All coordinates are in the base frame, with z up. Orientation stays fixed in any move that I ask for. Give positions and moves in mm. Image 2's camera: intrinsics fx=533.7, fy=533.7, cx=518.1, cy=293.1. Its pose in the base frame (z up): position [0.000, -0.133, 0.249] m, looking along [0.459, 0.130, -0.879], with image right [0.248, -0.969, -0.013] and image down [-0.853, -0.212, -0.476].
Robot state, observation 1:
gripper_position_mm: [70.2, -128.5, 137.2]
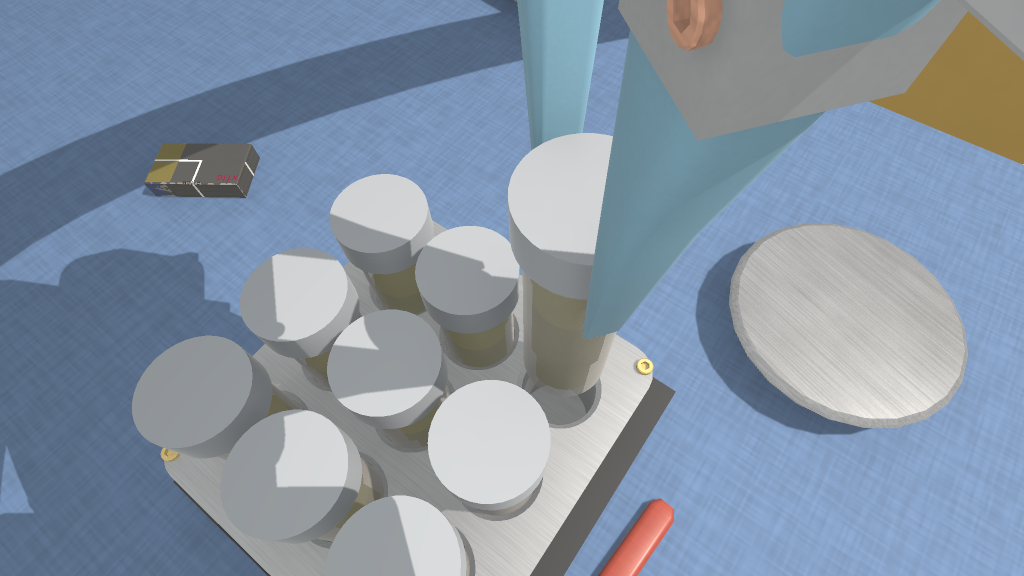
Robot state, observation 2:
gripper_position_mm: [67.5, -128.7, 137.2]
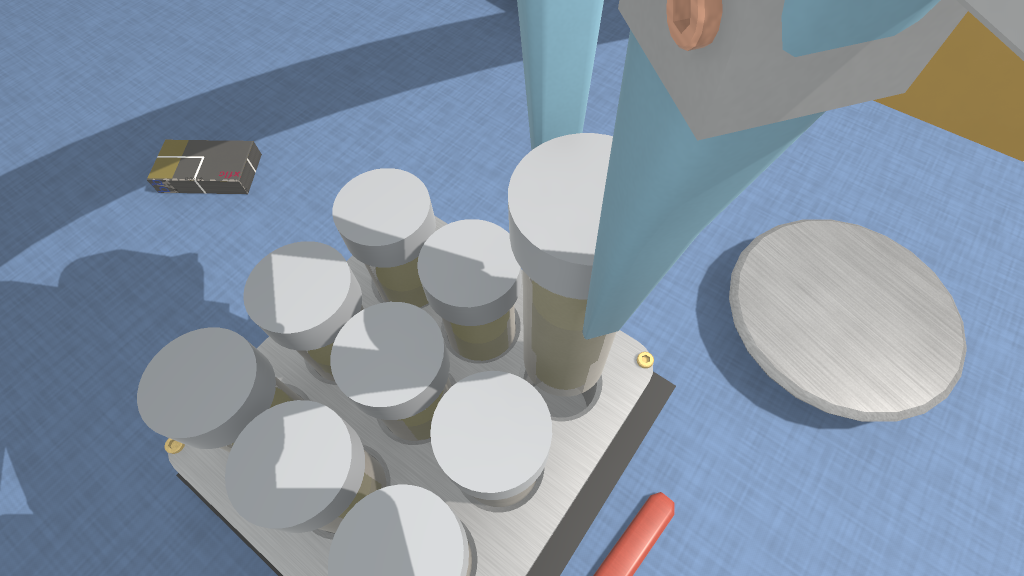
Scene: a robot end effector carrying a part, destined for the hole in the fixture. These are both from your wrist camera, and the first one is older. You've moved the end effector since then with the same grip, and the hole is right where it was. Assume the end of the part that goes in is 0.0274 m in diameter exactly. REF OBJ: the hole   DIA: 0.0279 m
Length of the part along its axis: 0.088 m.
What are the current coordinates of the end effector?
[67.5, -128.7, 137.2]
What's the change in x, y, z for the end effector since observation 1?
[-2.7, -0.2, 0.0]
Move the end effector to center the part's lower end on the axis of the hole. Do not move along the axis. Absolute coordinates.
[67.5, -128.7, 137.2]
